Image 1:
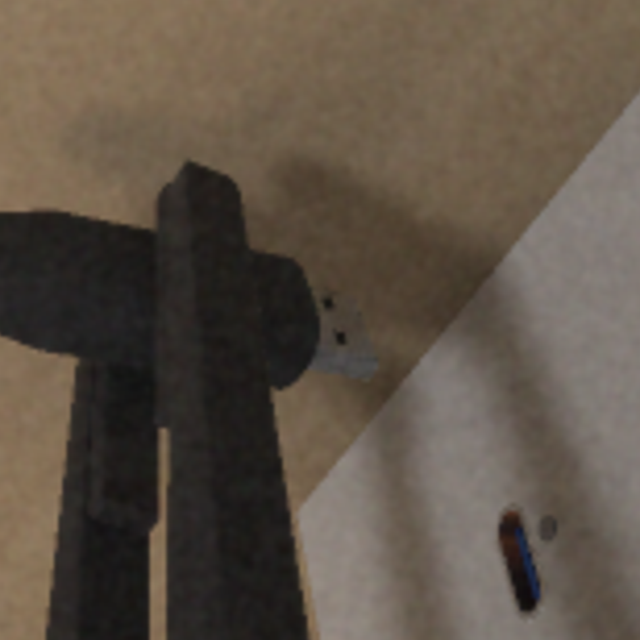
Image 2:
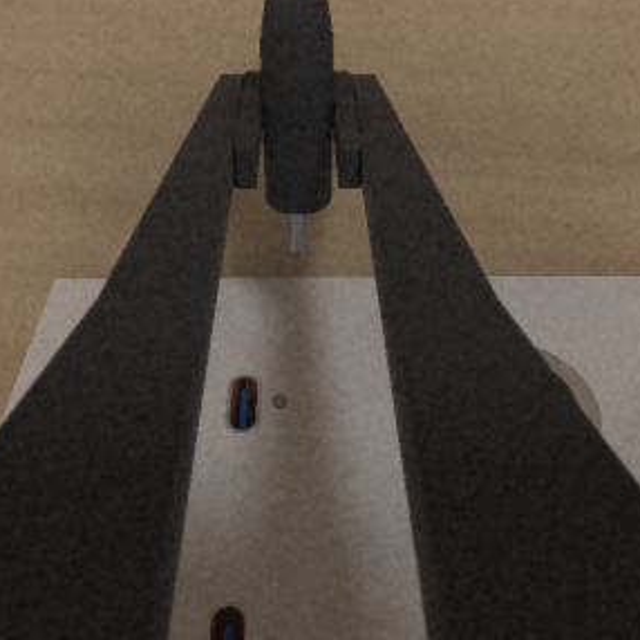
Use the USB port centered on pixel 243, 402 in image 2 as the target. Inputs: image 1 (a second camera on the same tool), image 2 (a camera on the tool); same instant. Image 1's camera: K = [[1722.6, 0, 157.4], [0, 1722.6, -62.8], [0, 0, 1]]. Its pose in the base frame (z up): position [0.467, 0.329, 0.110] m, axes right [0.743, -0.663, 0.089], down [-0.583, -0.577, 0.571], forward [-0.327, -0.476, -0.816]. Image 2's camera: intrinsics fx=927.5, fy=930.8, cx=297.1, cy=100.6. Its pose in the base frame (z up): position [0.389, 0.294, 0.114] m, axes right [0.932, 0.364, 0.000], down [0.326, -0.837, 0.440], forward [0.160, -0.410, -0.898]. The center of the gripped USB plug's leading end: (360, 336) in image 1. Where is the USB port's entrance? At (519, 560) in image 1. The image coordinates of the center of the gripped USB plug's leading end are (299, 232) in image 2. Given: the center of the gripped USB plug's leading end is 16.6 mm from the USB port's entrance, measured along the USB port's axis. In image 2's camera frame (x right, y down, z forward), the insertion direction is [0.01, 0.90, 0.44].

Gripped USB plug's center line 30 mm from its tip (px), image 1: (31, 276)
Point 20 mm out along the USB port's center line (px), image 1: (308, 508)
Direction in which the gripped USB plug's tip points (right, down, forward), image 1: [0.88, 0.25, 0.41]
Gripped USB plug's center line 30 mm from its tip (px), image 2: (296, 25)
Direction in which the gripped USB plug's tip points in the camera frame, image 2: [0.01, 0.84, 0.54]
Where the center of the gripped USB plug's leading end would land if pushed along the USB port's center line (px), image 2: (299, 334)
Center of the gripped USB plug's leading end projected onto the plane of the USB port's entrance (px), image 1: (525, 384)
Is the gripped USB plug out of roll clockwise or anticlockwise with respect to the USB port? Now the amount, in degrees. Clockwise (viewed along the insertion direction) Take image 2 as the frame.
0°
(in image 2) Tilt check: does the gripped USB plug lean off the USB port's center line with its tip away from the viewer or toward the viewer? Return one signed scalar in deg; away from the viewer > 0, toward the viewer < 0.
7
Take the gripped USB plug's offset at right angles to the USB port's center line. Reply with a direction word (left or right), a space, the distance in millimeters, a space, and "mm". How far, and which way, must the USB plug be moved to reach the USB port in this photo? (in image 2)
left 7.5 mm
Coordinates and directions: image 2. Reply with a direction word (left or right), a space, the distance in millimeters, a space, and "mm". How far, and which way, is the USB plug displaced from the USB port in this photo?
right 7.5 mm
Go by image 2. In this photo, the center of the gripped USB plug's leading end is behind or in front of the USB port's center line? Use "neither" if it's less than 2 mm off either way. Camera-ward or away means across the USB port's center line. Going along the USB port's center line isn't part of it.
Behind
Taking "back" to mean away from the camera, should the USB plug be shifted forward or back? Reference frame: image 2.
forward
